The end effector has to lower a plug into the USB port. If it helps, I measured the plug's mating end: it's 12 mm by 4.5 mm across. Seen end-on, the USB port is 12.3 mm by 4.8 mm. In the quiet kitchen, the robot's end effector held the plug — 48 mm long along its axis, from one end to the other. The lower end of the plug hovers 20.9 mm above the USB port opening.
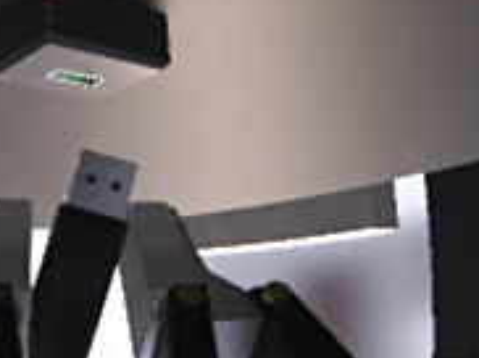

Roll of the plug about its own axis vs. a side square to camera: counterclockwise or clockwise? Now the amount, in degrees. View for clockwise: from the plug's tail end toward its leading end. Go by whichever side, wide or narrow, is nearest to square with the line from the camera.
clockwise, 4.6 degrees
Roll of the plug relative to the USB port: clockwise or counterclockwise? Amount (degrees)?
counterclockwise, 29.2 degrees
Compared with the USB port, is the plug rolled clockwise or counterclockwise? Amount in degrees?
counterclockwise, 29.2 degrees
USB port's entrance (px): [75, 78]
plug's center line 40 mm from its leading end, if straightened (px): [107, 353]
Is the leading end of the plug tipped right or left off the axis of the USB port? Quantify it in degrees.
right, 15.8 degrees
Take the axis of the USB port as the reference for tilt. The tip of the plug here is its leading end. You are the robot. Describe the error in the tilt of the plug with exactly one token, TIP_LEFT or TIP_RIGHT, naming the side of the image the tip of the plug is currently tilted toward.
TIP_RIGHT
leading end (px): [109, 158]
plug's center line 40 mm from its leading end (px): [52, 346]
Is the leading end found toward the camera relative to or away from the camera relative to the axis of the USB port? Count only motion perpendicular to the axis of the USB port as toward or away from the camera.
toward
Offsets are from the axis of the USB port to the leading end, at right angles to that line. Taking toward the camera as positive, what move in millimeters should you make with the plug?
-9.6 mm
